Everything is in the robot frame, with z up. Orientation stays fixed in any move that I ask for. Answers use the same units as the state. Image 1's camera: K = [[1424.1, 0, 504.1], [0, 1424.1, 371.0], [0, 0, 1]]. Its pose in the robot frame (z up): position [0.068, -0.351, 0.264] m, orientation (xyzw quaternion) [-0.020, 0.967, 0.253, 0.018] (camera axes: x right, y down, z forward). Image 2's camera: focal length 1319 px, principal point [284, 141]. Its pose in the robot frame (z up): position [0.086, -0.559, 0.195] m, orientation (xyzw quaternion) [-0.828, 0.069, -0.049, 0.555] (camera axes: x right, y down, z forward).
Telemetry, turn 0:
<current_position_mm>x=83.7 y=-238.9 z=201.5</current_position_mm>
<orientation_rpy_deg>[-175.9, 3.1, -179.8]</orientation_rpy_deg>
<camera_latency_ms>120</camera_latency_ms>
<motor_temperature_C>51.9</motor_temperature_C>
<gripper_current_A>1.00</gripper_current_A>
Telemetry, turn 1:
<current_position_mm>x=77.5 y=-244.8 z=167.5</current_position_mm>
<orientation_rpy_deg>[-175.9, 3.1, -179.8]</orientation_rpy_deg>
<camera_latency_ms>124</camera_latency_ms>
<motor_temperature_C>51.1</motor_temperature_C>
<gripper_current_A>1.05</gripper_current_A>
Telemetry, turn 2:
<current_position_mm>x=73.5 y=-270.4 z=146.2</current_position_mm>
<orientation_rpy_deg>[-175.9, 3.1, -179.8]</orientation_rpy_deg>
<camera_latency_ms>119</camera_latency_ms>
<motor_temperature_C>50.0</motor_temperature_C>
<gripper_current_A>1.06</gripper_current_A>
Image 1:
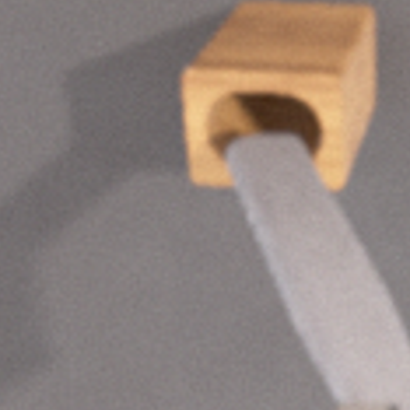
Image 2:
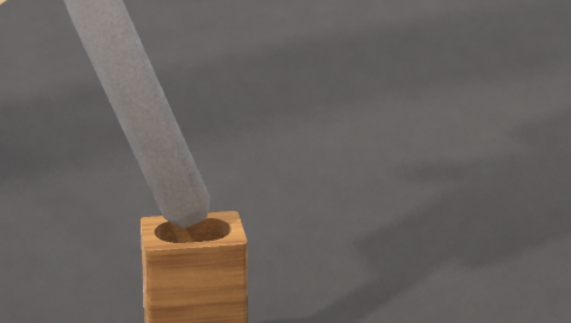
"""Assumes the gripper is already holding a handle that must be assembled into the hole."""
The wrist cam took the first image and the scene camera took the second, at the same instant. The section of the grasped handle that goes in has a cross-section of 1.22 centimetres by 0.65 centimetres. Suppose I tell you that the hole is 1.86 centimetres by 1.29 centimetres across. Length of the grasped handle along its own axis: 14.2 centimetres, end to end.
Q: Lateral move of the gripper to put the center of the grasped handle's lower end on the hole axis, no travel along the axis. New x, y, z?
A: x=73.2 y=-272.4 z=146.2
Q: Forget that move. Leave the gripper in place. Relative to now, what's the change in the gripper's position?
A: x=0.0 y=0.0 z=0.0
